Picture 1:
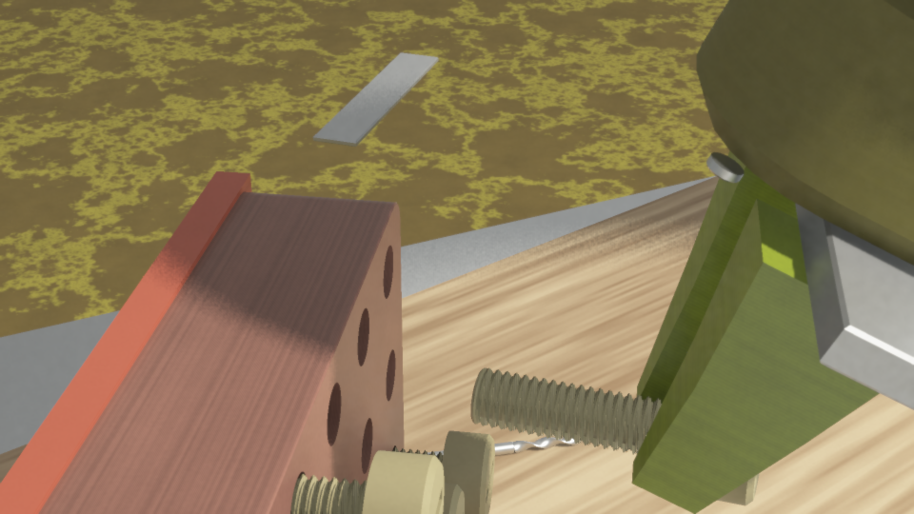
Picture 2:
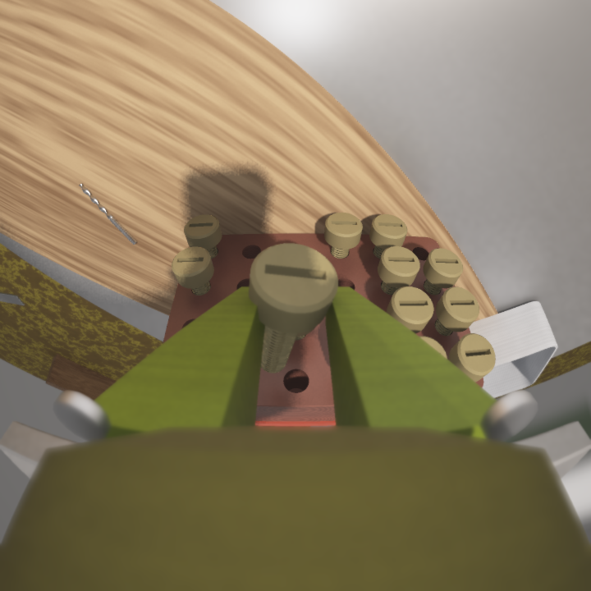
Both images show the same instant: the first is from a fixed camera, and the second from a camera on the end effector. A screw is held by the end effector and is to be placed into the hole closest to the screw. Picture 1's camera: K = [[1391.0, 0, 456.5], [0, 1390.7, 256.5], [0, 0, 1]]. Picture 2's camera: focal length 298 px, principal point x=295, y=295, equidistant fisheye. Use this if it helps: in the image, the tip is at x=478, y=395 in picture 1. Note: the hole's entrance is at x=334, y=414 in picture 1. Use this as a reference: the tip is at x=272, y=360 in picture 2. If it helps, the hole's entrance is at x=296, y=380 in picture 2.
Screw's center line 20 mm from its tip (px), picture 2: x=279, y=333

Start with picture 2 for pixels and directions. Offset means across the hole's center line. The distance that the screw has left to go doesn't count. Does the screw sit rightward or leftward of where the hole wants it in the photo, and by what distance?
Leftward, 8.2 mm

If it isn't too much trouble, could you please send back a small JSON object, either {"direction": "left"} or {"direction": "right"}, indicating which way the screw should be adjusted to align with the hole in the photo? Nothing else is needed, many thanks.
{"direction": "right"}

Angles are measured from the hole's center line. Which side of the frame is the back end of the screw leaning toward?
Right
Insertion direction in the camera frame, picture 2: [0.00, 0.58, 0.81]
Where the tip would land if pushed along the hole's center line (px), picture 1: x=344, y=384
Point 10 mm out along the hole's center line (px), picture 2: x=296, y=372
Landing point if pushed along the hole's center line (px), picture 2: x=276, y=382

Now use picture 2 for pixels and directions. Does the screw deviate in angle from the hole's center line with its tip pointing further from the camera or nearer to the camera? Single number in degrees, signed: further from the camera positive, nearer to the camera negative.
+1.0
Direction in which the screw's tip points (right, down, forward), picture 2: [-0.17, 0.57, 0.80]
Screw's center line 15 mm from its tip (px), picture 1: x=565, y=411

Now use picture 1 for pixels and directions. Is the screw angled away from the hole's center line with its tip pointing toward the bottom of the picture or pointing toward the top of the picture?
Up

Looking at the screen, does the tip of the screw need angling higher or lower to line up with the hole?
Lower
